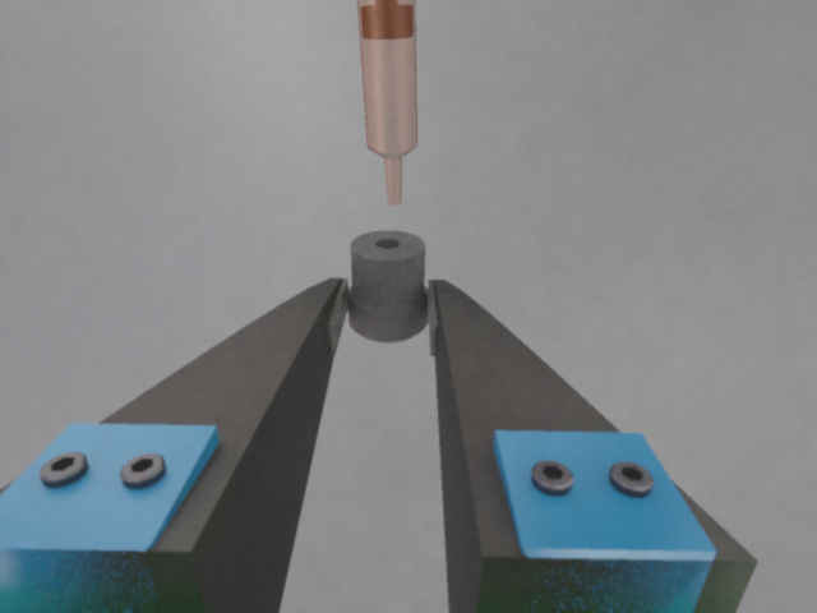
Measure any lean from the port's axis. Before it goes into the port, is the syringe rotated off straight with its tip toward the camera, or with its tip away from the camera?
It's rotated with its tip away from the camera.
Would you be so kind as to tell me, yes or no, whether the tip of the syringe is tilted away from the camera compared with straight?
Yes
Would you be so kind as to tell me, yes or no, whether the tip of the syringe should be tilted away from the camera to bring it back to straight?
No
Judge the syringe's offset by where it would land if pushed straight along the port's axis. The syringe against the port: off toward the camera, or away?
away
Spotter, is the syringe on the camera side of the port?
No
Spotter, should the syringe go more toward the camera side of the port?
Yes
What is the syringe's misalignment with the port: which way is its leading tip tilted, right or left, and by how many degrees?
Right, 2 degrees
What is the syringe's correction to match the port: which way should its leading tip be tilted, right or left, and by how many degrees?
Left, 2 degrees
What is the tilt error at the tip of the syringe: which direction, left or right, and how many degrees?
Right, 2°
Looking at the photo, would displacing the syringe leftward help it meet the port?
Yes
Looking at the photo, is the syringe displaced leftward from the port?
No
